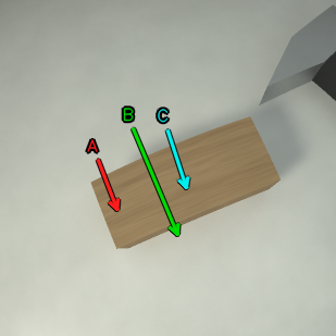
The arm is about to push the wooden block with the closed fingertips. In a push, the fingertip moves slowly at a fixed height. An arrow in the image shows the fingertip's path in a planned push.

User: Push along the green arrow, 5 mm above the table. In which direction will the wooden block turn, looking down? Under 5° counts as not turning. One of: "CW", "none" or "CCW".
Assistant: CCW

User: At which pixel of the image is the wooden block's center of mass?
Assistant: (185, 183)

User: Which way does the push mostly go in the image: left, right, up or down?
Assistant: down

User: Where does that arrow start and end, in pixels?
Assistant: From (133, 129) to (177, 234)
